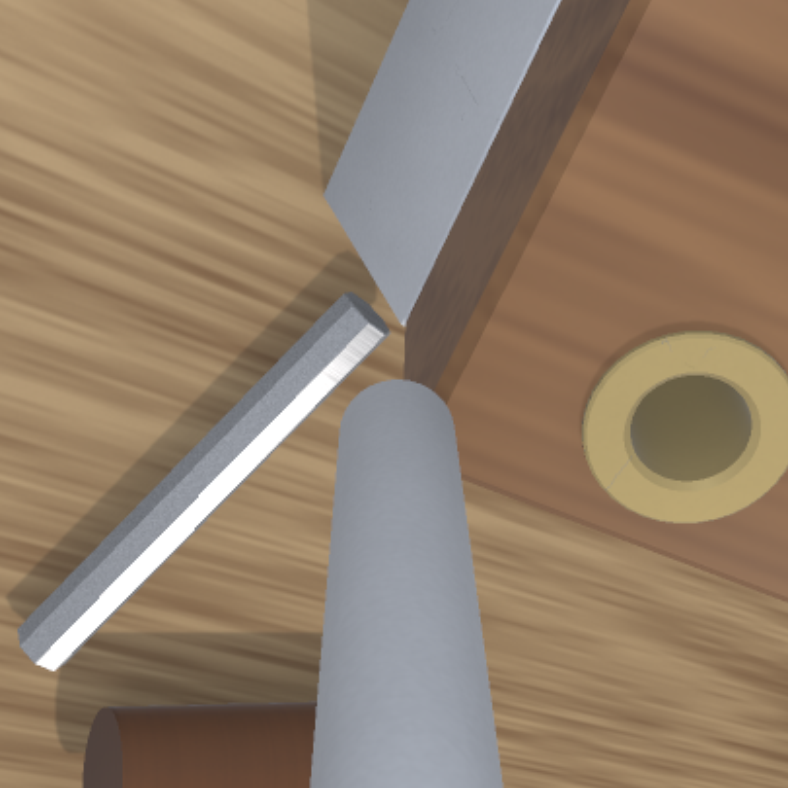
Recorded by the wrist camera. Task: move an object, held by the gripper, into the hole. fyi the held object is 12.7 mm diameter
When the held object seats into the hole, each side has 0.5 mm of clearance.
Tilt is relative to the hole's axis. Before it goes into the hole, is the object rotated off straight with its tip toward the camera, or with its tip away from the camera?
It's rotated with its tip away from the camera.
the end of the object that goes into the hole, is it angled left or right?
left
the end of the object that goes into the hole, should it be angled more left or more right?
right
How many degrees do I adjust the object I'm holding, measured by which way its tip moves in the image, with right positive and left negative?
3°
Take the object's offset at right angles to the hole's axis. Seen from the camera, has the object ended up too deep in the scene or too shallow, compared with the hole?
Too shallow
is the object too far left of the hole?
yes
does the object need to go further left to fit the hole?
no
